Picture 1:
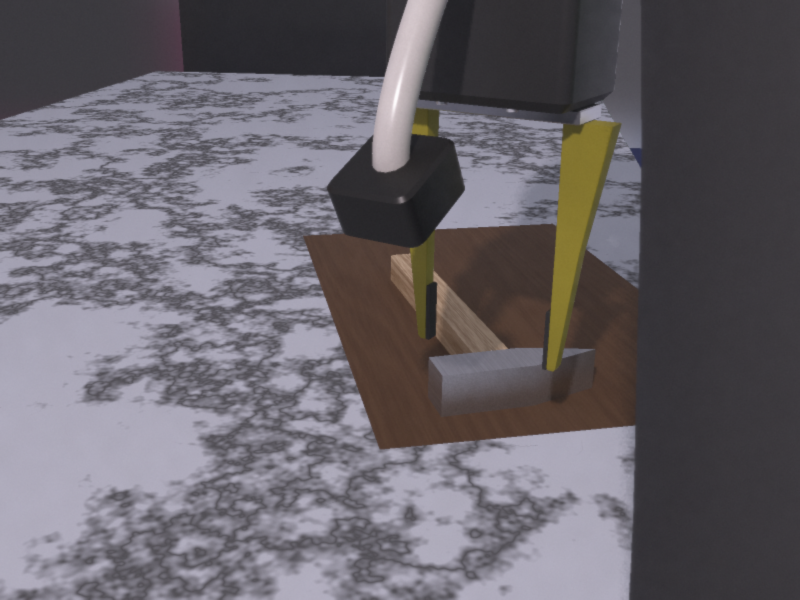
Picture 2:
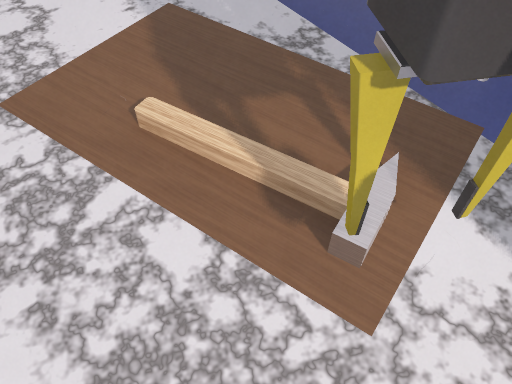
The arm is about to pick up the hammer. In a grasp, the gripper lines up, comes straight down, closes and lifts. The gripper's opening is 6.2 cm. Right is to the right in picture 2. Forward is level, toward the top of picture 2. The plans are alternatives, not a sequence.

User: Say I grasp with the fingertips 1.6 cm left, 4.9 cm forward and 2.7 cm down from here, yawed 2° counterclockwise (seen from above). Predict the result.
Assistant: A finger hits the hammer on the way in.

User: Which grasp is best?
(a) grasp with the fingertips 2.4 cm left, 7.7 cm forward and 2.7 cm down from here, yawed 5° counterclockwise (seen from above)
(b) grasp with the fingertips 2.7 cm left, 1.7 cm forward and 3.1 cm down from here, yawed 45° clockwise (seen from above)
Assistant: (b)

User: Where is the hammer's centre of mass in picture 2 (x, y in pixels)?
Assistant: (350, 204)

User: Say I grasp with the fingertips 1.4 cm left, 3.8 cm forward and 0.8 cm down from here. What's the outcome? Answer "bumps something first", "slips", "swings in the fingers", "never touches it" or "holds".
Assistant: never touches it

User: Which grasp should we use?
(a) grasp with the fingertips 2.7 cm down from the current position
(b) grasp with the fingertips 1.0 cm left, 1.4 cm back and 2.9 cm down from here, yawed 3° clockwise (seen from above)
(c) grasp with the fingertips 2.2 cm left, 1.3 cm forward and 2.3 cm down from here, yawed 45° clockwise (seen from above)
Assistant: (c)
